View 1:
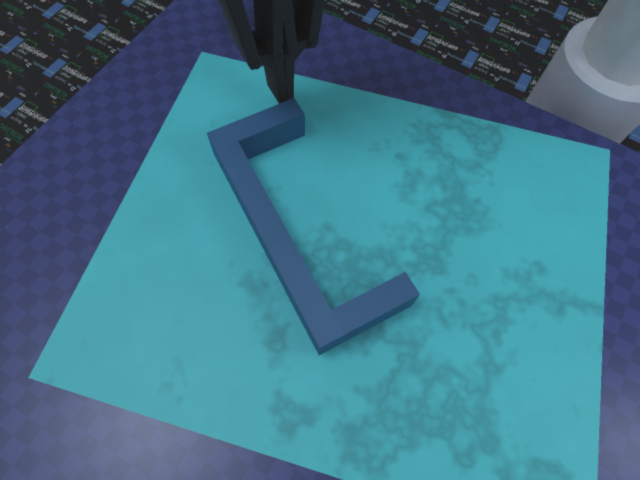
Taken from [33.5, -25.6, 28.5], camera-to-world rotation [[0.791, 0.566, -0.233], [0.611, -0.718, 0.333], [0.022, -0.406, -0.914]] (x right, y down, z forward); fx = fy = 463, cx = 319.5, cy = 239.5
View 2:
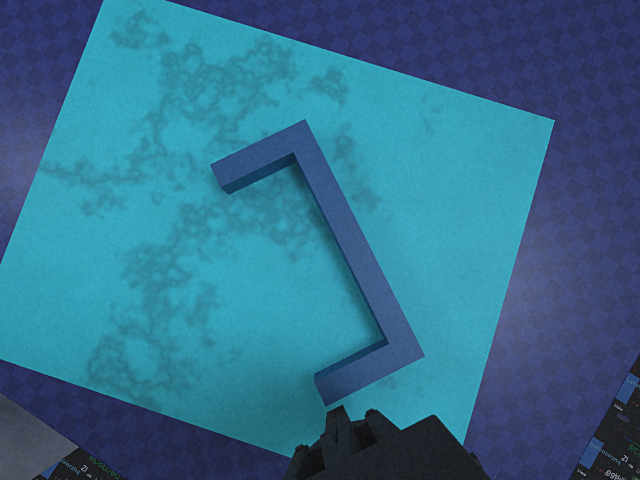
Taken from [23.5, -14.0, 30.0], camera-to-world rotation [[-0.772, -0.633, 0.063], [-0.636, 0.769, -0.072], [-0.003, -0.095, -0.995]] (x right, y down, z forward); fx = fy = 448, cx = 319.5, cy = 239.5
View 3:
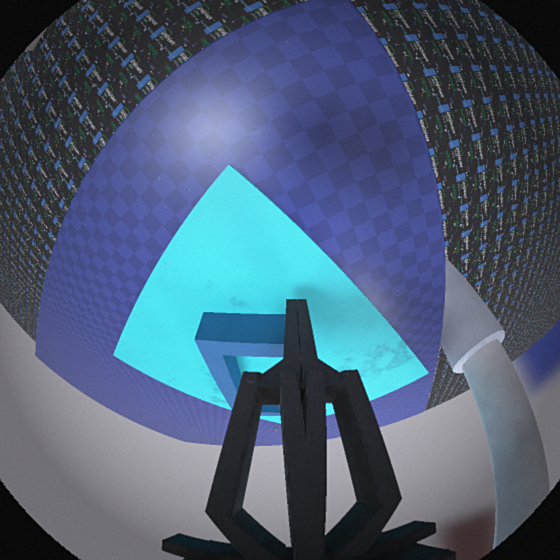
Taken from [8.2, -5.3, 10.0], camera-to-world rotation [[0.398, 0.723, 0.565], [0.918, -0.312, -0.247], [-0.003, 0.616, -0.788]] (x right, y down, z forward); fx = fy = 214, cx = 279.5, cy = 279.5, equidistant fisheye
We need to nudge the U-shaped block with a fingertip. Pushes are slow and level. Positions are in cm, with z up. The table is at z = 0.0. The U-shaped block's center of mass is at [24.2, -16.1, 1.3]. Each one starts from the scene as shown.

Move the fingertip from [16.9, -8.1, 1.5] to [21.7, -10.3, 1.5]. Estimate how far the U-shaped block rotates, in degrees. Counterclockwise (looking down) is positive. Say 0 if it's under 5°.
-11

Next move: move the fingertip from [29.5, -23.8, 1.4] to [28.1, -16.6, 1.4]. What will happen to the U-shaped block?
It slides, and turns counterclockwise by about 20° (seen from above).

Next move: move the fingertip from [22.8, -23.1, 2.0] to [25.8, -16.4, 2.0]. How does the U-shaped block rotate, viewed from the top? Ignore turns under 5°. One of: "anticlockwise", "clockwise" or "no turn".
anticlockwise

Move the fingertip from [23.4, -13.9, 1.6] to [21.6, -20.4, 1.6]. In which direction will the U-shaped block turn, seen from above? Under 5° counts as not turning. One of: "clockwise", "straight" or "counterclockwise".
counterclockwise

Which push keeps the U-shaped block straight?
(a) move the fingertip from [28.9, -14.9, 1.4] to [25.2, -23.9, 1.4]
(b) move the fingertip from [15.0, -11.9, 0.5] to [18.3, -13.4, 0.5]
(b)

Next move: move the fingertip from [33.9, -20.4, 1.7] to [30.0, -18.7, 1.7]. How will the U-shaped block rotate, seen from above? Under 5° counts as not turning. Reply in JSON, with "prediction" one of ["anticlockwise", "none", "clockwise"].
{"prediction": "none"}
